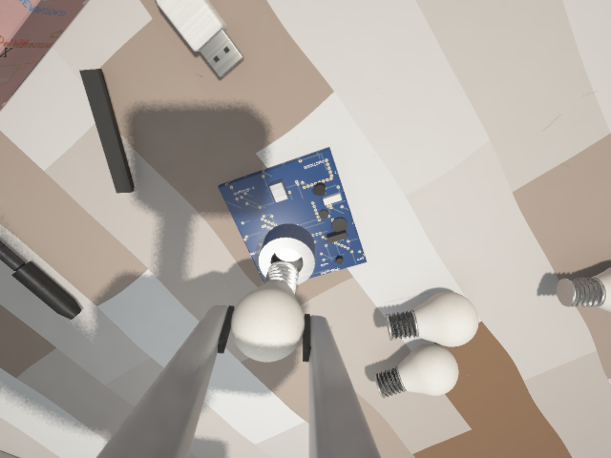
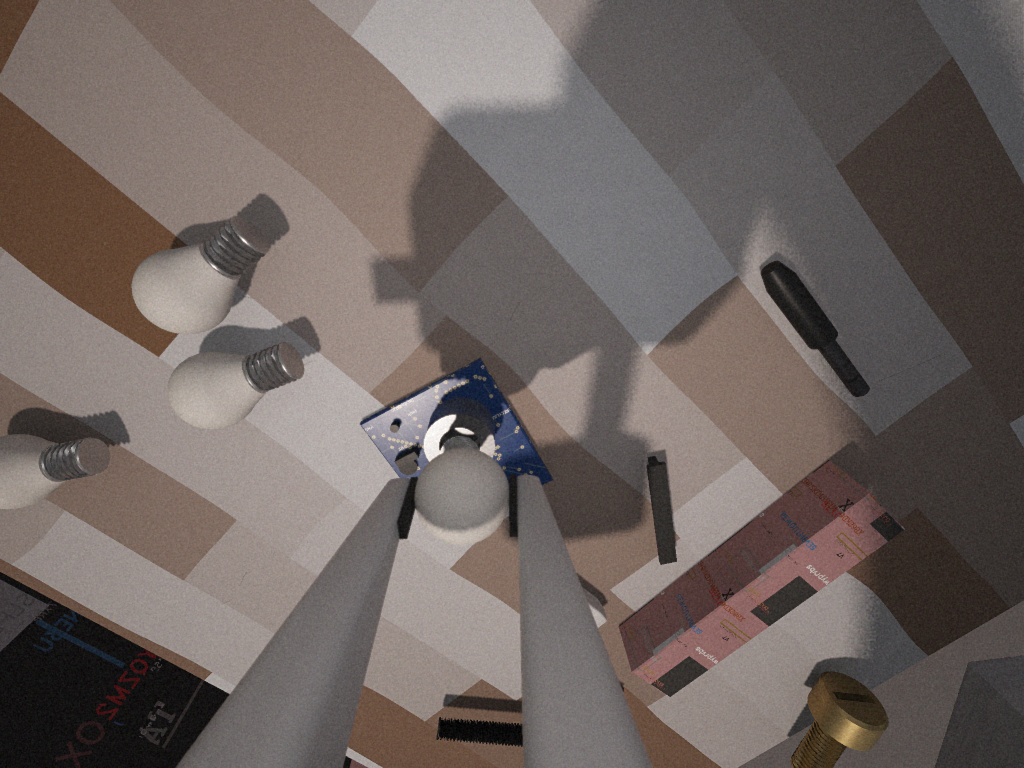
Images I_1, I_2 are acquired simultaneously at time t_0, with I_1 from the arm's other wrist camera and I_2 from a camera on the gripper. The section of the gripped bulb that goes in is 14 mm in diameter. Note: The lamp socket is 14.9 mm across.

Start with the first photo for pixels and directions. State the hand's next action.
Swing the gripped bulb's tail end 5.1° to the right and 7.2° toward the viewer, pivoting on its leading end. Shift the gripped bulb 0.6 mm to the right and 1.1 mm toward the viewer. Then guide it straight in.

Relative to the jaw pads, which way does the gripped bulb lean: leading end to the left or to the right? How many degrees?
right, 7.3°

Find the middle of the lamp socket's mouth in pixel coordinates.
(286, 262)

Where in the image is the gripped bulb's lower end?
(283, 273)

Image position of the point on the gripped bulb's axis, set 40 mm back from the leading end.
(261, 343)

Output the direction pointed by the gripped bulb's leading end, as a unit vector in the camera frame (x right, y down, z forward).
[0.14, -0.54, 0.83]

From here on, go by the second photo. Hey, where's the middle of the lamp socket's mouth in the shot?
(459, 446)

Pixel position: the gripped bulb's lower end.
(459, 454)

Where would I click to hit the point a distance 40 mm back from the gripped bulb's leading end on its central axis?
(463, 512)

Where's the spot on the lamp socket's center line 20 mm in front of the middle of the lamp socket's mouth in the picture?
(455, 477)

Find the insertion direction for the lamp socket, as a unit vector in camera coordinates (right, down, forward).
[-0.04, -0.37, 0.93]

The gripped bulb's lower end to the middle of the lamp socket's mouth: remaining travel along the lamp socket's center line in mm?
7.2 mm

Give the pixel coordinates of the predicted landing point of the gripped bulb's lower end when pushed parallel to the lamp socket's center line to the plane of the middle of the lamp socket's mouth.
(461, 443)

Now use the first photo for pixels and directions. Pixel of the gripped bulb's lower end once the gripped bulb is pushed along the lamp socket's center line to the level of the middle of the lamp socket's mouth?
(285, 264)

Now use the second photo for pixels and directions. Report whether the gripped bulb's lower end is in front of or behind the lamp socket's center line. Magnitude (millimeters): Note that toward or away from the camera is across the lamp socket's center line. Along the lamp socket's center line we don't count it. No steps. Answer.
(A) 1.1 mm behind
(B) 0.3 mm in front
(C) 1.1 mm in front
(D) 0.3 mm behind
C

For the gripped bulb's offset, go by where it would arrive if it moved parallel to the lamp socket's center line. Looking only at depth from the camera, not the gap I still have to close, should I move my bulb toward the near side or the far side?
Toward the far side.
